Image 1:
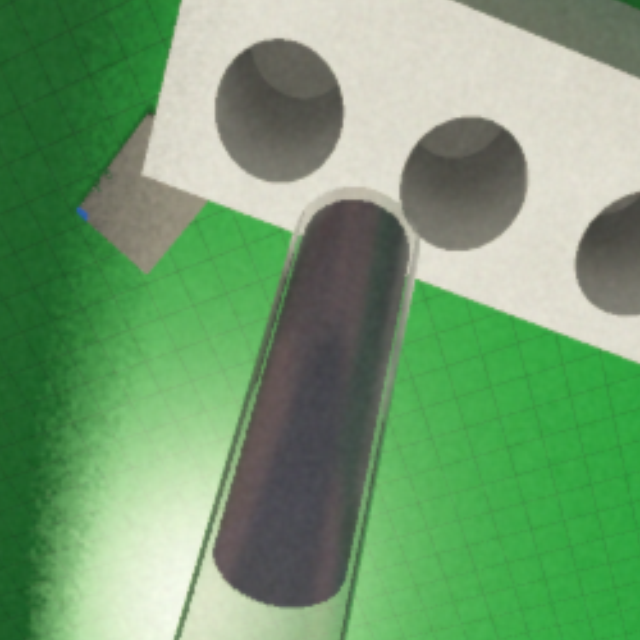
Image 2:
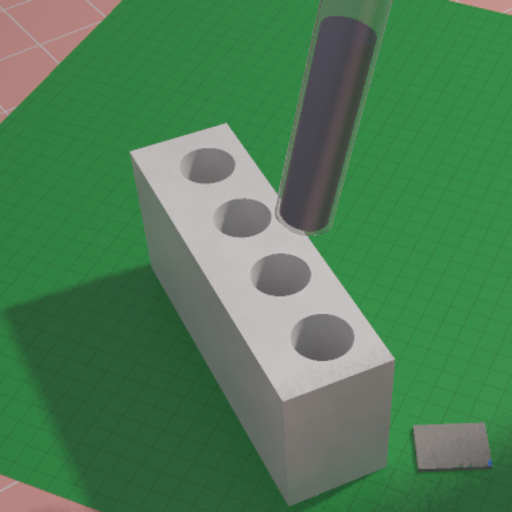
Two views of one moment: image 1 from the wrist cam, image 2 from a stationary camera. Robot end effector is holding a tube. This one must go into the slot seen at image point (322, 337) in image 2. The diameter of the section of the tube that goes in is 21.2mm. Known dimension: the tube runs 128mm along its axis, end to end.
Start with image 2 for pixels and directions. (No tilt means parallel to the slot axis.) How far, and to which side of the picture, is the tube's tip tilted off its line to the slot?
13° to the left
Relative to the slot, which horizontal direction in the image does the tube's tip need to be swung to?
Right
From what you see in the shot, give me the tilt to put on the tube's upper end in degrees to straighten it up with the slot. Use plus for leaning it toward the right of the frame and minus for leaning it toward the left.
-13°
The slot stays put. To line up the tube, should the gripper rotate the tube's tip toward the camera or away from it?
Rotate the tip 5° away from the camera.
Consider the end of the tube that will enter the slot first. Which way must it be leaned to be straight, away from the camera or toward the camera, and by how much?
Away from the camera, 5°
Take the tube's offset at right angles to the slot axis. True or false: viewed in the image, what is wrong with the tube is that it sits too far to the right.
False
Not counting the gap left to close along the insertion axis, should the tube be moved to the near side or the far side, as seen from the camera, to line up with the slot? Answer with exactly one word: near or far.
near
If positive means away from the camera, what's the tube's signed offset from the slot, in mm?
+17.6 mm
